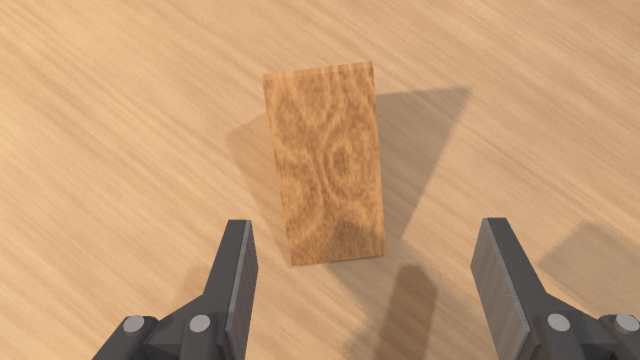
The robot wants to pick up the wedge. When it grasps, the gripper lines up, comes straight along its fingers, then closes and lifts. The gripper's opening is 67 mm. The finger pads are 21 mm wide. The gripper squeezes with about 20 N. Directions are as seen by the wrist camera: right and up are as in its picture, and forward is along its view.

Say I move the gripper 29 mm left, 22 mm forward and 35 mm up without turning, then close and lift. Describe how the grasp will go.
A finger hits the wedge on the way in.
